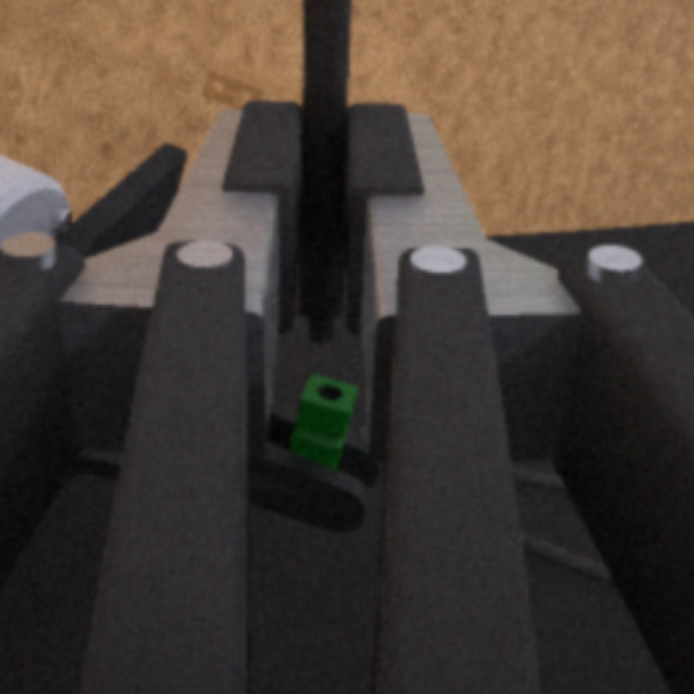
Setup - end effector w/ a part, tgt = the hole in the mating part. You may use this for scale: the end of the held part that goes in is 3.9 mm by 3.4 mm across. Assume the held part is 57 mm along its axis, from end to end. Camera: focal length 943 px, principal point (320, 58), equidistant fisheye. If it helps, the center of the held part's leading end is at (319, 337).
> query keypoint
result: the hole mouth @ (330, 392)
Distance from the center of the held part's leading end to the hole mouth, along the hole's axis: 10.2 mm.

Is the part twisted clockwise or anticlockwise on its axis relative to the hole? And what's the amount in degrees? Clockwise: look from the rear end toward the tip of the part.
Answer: Unclear from this view: somewhere between 18° clockwise and 22° anticlockwise. A closer look or another angle would help.
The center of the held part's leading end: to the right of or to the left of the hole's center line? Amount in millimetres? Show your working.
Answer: Tip at (319, 337), hole at (330, 392)
Gap along the axis ≈ 10.2 mm
Pushed straight in, it lands at (307, 393)
Its miss has a component of 22.1 px to the left
Scale that way ≈ 6.91 px/mm
Offset = 22.1 / 6.91 = 3.2 mm
=> 3.2 mm left
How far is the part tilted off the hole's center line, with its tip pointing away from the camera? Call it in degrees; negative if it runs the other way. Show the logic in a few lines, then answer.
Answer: If it were straight, the part would be seen about 56° from end-on
It's seen about 57° from end-on
Its rear end leans 57 - 56 = 1° further from the camera, so its tip points nearer to the camera
=> -1
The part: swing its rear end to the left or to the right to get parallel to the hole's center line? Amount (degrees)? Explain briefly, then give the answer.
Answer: Tip at (319, 337)
30 mm back along its center line: (324, 136)
If it were straight, that would be at (361, 142)
The difference has a component of 37.9 px to the left
At about 7.94 px/mm, that's 37.9 / 7.94 = 4.8 mm
Its rear end leans asin(4.8 / 30) = 9° that way, so its tip points to the right
=> 9° right
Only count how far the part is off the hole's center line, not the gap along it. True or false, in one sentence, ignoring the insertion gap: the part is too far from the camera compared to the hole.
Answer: False, it is not too far from the camera.
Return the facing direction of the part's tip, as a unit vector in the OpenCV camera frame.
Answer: [-0.02, 0.96, 0.27]
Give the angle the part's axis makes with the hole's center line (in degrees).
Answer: 9
